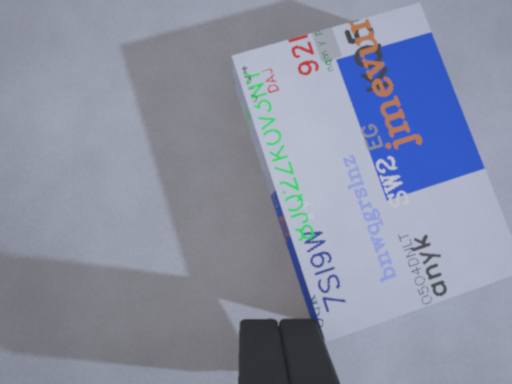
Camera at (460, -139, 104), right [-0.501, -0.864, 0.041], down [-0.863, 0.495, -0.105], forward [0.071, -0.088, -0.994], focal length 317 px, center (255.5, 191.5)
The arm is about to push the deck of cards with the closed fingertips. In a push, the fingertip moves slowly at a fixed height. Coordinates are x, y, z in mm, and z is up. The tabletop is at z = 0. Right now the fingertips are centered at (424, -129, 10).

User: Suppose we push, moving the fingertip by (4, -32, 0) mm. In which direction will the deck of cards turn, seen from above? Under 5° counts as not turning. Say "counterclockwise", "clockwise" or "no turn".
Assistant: counterclockwise

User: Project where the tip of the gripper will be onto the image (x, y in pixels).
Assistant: (364, 286)

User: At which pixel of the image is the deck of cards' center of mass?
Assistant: (364, 166)

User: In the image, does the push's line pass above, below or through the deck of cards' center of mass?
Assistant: Below it
